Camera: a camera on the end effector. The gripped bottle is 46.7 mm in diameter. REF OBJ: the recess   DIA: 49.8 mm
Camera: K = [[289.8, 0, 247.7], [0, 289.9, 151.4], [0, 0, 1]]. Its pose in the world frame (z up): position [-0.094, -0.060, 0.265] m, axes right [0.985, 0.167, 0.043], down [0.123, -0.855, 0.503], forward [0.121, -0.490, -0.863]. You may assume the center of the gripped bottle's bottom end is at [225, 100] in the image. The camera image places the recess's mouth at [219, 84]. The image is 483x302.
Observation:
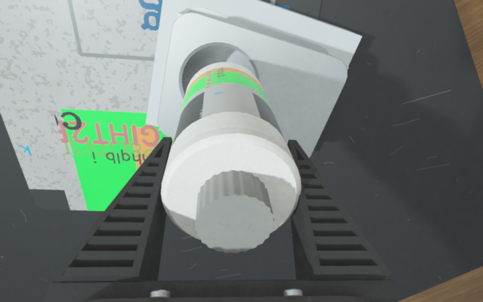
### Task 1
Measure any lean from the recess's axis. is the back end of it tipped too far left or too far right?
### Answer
right

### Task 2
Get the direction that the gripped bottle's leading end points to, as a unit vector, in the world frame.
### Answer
[-0.05, 0.00, -1.00]

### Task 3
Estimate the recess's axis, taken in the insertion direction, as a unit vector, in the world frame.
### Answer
[0.00, 0.00, -1.00]

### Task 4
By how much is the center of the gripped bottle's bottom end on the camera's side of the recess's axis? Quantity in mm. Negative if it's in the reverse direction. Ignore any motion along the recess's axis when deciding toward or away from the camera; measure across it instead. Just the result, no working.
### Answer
-2.1

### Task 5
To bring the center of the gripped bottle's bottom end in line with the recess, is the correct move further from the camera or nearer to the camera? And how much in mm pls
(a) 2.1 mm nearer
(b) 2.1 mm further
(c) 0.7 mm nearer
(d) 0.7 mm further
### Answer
a

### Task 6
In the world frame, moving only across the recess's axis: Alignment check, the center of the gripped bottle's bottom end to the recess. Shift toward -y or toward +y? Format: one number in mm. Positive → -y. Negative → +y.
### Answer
-2.0

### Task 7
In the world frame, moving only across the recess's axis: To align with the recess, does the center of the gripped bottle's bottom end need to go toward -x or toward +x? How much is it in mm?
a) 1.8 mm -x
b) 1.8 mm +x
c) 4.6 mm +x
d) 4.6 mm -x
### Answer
d
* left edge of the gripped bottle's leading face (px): [189, 97]
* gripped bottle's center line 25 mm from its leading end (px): [226, 117]
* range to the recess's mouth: 19.9 cm
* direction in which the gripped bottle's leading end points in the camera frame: [-0.10, -0.51, 0.86]
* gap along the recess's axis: 23.5 mm
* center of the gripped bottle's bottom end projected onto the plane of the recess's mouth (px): [225, 88]
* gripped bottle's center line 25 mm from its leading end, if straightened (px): [223, 117]
